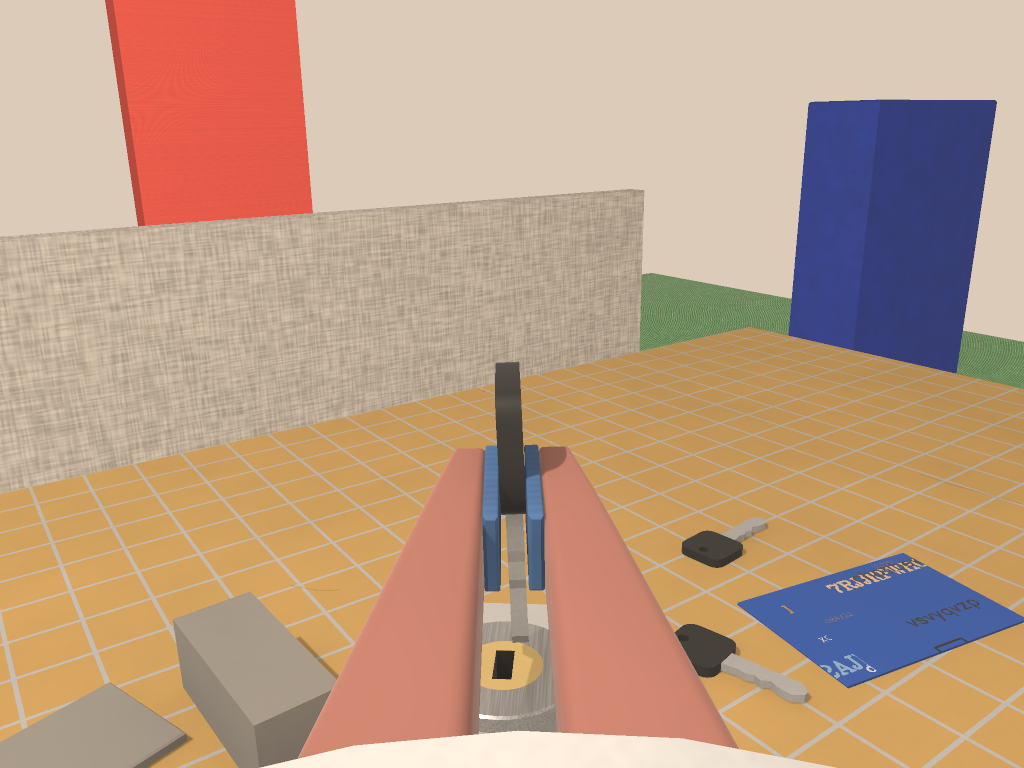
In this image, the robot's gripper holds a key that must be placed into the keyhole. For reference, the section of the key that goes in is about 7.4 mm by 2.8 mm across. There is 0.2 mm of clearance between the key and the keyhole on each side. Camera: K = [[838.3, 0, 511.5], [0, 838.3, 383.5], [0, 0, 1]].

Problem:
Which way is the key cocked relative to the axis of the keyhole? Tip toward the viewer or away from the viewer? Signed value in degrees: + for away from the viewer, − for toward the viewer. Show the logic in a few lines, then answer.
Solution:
Tip at (520, 638)
30 mm back along its center line: (512, 479)
If it were straight, that would be at (518, 477)
The difference has a component of 2.3 px toward the viewer
At about 2.53 px/mm, that's 2.3 / 2.53 = 0.9 mm
Its top leans asin(0.9 / 30) = 2° that way, so its tip points away from the viewer
Answer: 2

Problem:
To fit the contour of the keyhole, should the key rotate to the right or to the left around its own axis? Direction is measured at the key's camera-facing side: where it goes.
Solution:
left

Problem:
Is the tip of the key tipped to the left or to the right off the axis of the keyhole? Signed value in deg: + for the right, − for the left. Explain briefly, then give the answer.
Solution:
Tip at (520, 638)
30 mm back along its center line: (512, 479)
If it were straight, that would be at (518, 477)
The difference has a component of 5.8 px to the left
At about 6.25 px/mm, that's 5.8 / 6.25 = 0.9 mm
Its top leans asin(0.9 / 30) = 2° that way, so its tip points to the right
Answer: 2

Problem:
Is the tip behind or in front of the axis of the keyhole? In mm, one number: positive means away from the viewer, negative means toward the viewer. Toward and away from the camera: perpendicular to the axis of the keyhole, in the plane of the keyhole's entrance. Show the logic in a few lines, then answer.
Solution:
Tip at (520, 638), keyhole at (503, 664)
Gap along the axis ≈ 3.1 mm
Pushed straight in, it lands at (520, 654)
Its miss has a component of 10.2 px away from the viewer
Scale that way ≈ 3.58 px/mm
Offset = 10.2 / 3.58 = 2.8 mm
Answer: 2.8

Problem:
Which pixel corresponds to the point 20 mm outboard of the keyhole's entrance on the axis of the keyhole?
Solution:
(501, 559)

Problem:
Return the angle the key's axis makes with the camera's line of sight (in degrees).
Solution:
54

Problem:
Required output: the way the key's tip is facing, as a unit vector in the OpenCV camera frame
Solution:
[0.05, 0.94, 0.33]

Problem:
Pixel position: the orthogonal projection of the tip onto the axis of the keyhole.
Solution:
(503, 648)

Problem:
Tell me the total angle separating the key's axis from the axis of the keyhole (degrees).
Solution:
2
